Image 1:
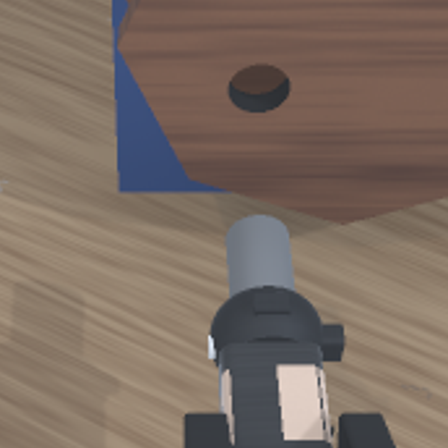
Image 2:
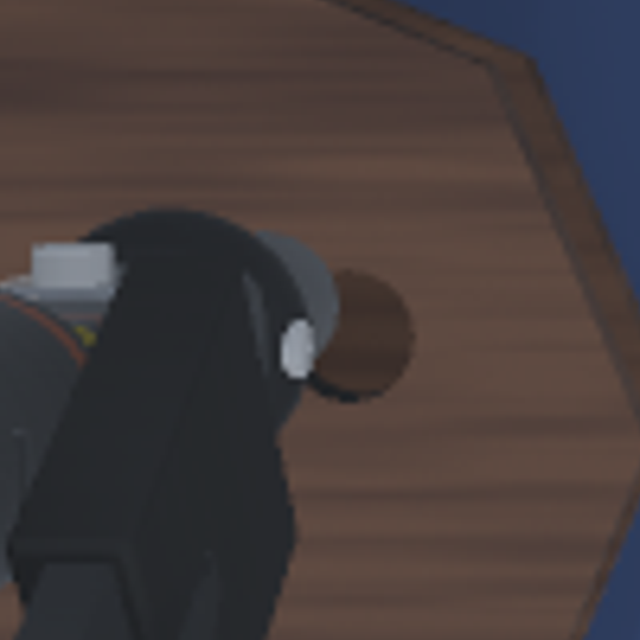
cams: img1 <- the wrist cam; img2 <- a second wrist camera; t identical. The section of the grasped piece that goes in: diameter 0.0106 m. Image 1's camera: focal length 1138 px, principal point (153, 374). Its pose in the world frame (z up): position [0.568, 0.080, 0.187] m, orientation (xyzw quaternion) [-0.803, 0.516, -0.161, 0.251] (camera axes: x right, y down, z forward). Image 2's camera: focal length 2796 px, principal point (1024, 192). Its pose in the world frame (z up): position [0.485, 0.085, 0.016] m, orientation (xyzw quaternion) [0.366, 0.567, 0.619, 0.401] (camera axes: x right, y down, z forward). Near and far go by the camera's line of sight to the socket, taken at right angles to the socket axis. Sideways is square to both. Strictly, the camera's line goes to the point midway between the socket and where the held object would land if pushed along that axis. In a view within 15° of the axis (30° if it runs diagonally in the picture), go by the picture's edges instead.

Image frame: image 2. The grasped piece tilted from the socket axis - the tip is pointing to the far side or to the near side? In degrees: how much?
near side, 1°
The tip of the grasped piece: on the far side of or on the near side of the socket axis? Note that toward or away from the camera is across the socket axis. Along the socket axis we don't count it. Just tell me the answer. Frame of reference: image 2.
near side
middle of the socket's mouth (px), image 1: (259, 89)
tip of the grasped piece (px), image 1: (256, 235)
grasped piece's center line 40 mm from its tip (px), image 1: (275, 440)
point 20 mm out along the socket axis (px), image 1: (265, 170)
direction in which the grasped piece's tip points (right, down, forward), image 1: [-0.02, -0.82, 0.57]
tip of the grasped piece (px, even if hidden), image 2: (267, 303)
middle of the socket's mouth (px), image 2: (348, 336)
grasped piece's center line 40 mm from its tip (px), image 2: (66, 391)
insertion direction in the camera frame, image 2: [0.01, -0.09, 1.00]
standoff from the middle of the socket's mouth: 29 mm
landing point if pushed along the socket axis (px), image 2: (363, 259)
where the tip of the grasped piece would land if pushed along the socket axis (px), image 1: (248, 116)
